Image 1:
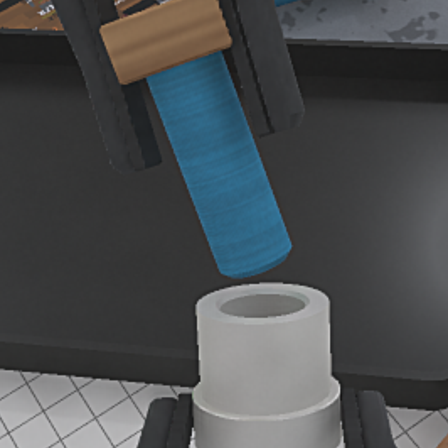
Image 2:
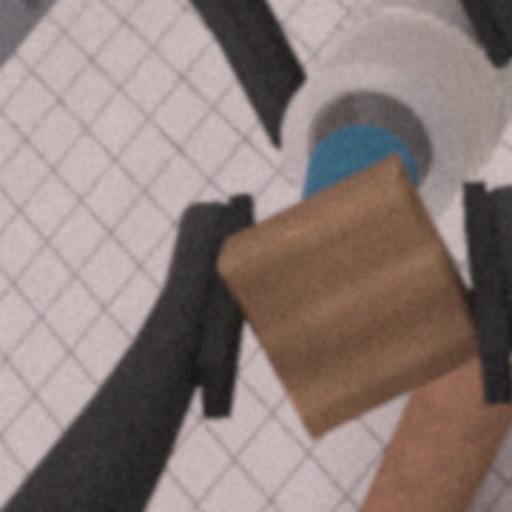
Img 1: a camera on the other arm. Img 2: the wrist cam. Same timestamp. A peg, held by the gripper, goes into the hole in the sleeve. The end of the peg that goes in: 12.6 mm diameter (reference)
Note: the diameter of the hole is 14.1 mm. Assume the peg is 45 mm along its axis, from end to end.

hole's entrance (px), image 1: [262, 302]
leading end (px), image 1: [258, 265]
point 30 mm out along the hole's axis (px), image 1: [254, 121]
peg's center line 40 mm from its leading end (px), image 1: [171, 32]
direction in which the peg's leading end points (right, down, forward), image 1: [0.33, 0.92, 0.21]
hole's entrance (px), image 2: [371, 151]
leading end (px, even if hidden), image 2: [362, 176]
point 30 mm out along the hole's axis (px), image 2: [290, 267]
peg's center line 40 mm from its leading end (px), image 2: [355, 294]
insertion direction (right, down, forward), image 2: [0.27, -0.26, 0.93]
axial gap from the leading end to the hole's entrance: 6 mm
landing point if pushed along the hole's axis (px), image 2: [376, 155]
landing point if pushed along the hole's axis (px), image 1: [259, 301]
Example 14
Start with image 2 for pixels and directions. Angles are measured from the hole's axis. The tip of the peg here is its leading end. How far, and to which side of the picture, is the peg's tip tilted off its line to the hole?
15° to the left
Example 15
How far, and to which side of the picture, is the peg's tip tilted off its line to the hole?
15° to the left
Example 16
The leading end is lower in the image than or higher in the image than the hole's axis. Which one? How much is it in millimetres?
0 mm
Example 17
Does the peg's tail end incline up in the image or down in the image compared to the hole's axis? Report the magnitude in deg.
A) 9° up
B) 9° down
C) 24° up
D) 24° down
A
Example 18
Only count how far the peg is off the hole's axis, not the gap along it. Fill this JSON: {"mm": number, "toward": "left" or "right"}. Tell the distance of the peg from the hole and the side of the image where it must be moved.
{"mm": 1, "toward": "left"}
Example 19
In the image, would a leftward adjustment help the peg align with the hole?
Yes
